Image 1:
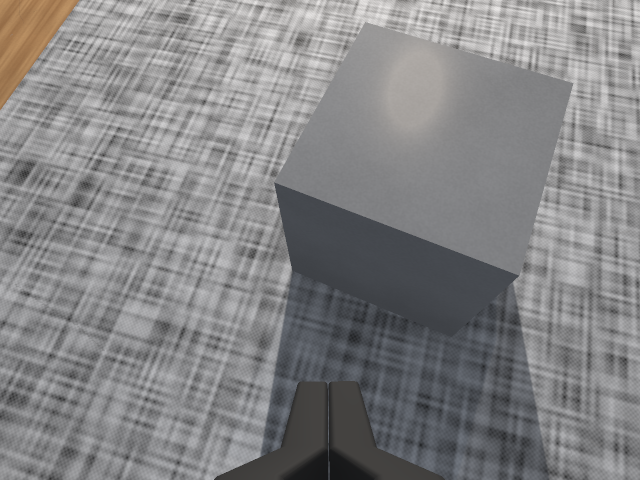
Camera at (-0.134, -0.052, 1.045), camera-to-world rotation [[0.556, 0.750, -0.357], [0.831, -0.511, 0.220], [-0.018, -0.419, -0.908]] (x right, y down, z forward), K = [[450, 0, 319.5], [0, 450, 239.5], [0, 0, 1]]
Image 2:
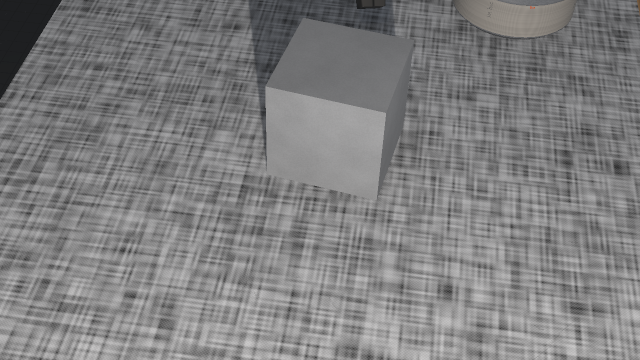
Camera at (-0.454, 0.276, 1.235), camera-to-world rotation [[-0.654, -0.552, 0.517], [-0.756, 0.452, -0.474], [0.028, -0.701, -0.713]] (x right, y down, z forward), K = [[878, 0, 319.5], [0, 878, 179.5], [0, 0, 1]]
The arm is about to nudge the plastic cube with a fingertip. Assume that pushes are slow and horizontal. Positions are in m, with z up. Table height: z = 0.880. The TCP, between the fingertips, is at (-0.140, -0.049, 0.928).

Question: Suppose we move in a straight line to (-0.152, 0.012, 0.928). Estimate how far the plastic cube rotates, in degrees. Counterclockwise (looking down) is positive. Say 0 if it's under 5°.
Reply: 22

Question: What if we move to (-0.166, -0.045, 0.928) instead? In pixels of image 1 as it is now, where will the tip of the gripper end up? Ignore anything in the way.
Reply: (281, 320)

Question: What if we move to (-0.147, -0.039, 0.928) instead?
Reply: (345, 368)
